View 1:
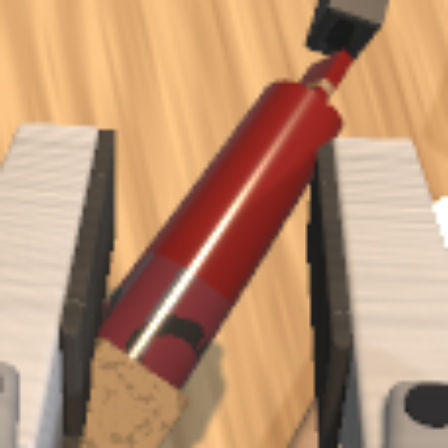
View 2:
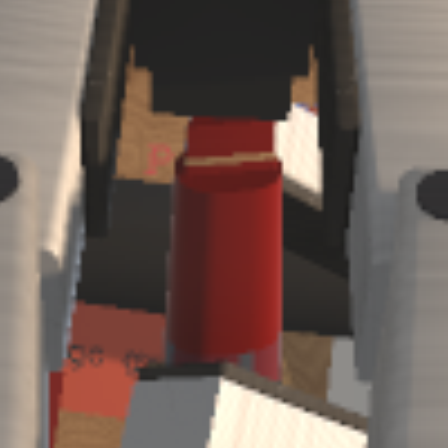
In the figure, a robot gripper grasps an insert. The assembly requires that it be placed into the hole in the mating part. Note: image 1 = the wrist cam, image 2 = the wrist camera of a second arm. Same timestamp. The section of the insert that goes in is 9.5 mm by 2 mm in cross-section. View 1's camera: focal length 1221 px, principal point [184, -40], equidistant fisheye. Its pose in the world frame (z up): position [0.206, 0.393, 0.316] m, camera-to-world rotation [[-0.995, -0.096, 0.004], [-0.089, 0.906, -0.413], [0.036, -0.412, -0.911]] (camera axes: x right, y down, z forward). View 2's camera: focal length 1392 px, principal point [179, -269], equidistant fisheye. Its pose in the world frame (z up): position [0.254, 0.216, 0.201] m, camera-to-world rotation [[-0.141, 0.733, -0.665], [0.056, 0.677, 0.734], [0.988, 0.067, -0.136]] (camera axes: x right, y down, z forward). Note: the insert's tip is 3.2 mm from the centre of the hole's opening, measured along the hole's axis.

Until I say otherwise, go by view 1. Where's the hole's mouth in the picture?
[340, 39]

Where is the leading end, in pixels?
[333, 61]

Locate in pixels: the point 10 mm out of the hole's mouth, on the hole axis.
[316, 120]

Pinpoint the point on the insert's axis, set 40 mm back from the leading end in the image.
[128, 364]

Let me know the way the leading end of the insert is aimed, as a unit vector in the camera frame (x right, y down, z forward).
[0.55, -0.74, 0.37]

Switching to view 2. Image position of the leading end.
[230, 118]

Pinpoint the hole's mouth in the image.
[221, 97]

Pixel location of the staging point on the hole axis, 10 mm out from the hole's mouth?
[219, 156]

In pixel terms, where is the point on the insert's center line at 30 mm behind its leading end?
[223, 327]

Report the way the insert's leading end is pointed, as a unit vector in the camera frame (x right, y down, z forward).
[0.01, -0.95, -0.33]

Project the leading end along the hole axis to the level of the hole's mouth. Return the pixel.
[230, 98]

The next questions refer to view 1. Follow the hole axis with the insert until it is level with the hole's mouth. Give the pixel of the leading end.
[341, 36]

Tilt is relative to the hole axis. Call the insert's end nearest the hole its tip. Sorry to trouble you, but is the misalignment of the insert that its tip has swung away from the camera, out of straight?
Yes

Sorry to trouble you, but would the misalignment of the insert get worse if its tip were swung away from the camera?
Yes

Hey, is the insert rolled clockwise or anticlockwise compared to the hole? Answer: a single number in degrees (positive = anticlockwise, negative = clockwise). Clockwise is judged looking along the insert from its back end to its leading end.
-12

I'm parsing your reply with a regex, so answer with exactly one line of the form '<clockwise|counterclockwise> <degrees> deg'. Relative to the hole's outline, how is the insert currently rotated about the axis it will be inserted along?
clockwise 12 deg
